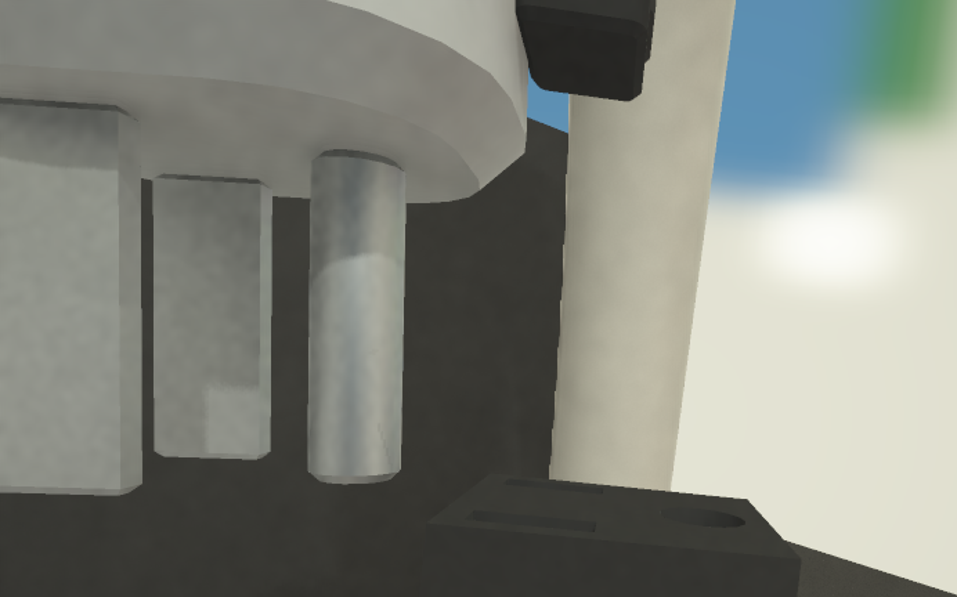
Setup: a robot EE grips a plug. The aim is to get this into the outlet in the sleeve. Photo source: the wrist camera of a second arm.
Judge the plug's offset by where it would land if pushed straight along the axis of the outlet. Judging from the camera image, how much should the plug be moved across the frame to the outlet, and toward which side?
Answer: 22.2 mm toward the right
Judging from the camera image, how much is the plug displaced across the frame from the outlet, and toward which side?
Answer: 22.2 mm toward the left
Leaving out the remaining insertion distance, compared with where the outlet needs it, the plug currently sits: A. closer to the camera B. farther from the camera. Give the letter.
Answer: A
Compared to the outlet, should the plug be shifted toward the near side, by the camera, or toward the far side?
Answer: Toward the far side, 4.4 mm.
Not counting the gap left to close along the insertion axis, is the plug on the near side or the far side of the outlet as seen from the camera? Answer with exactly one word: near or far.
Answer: near
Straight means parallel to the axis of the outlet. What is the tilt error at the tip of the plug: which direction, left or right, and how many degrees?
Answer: Right, 4°
